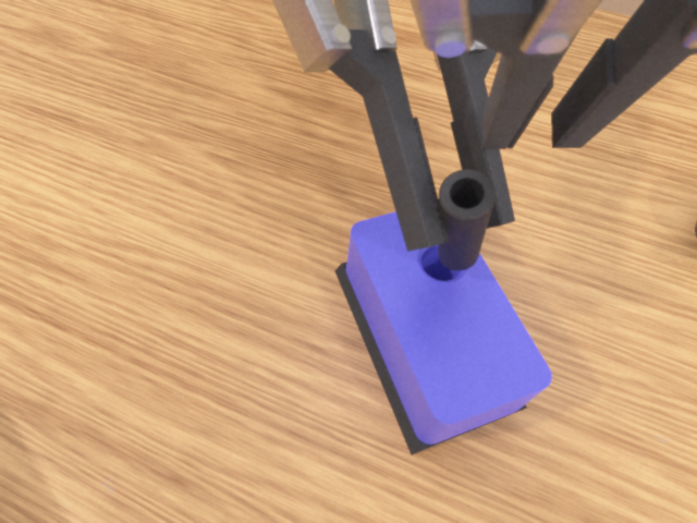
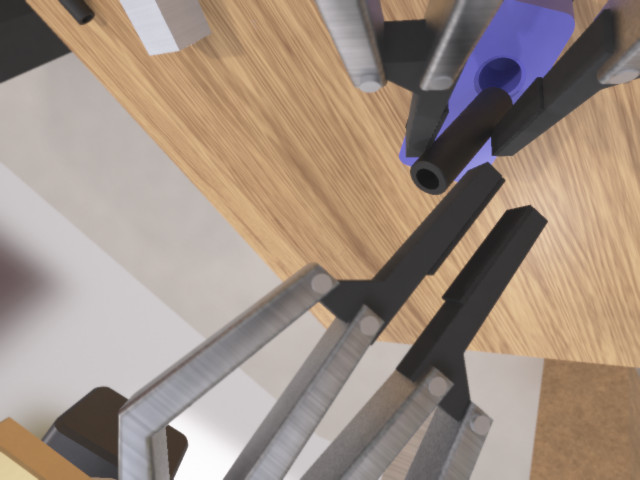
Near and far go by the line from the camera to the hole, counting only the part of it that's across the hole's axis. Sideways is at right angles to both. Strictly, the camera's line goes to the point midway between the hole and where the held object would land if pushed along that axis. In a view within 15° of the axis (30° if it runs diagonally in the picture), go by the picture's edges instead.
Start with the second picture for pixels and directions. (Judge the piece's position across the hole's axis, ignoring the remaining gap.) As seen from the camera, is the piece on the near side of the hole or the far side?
far
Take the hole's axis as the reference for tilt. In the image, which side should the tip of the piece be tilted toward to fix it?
Left
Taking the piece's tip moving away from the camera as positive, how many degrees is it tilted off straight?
-4.2°
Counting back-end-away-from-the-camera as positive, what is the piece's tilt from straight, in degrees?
4.2 degrees
